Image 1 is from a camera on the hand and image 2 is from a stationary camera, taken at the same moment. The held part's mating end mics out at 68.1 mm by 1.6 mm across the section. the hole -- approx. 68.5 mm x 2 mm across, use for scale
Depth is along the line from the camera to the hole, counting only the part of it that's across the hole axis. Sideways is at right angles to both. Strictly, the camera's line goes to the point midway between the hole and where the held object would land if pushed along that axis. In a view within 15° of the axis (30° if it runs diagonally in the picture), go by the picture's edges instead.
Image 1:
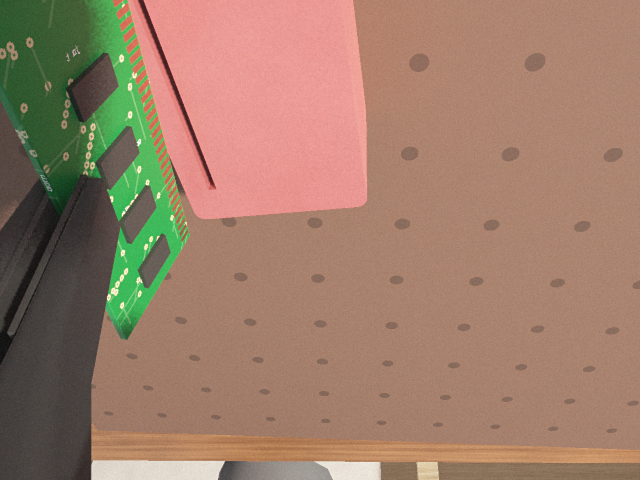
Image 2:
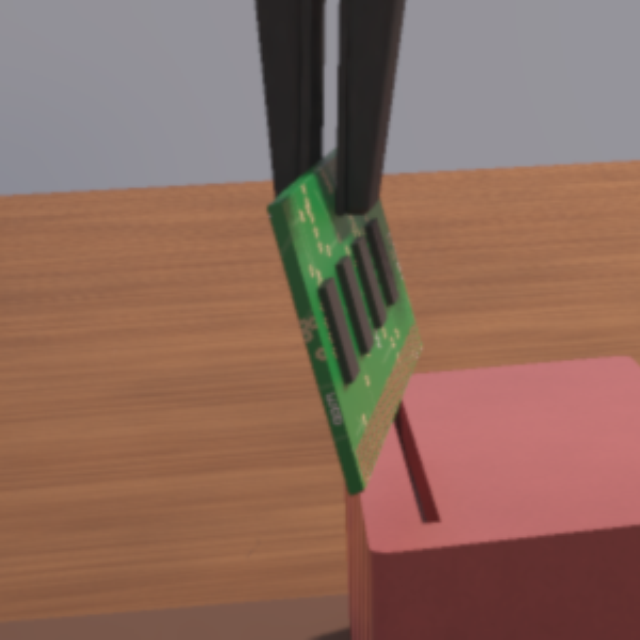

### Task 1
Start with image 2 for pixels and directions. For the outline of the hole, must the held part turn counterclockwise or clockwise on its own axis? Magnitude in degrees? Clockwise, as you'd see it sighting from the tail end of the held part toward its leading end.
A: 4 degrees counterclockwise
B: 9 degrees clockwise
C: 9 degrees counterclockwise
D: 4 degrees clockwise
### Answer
C
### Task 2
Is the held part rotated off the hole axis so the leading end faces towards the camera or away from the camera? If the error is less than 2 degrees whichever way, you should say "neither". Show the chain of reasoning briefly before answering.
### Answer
If it were straight, the held part would be seen about 78° from end-on
It's seen about 78° from end-on
Its tail end leans 78 - 78 = 0°
Answer: neither
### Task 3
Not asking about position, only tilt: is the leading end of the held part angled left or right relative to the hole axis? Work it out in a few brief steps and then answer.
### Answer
Leading end at x=391, y=411
30 mm back along its center line: x=321, y=166
If it were straight, that would be at x=382, y=156
The difference has a component of 60.9 px left
At about 8.86 px/mm, that's 60.9 / 8.86 = 6.9 mm
Its tail end leans asin(6.9 / 30) = 13° that way, so its leading end points right
Answer: right
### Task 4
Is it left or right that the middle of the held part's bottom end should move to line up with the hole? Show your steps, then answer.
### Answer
Leading end at x=391, y=411, hole at x=409, y=450
Gap along the axis ≈ 6.8 mm
Pushed straight in, it lands at x=393, y=469
Its miss has a component of 17.1 px left
Scale that way ≈ 8.61 px/mm
Offset = 17.1 / 8.61 = 2.0 mm
Answer: right
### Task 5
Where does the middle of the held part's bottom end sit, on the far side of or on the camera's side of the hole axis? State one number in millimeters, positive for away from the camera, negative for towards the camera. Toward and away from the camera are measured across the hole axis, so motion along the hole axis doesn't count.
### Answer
-8.9
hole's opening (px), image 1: x=159, y=54
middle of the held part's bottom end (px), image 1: x=155, y=115
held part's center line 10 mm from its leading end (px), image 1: x=129, y=147
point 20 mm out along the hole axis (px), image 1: x=129, y=114
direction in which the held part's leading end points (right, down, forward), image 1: [0.28, -0.72, 0.64]
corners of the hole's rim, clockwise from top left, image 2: x=386, y=397, x=401, y=396, x=440, y=519, x=421, y=521
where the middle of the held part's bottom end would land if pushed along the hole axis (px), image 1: x=163, y=96
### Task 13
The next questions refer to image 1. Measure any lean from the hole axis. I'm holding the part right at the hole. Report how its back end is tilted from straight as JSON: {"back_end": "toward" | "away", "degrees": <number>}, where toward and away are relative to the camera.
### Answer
{"back_end": "away", "degrees": 9}
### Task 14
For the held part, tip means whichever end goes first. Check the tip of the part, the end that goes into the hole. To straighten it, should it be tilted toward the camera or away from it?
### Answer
Away from it
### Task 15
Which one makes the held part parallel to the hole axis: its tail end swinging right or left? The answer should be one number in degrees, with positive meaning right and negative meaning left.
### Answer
10
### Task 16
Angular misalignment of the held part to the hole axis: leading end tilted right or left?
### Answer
right
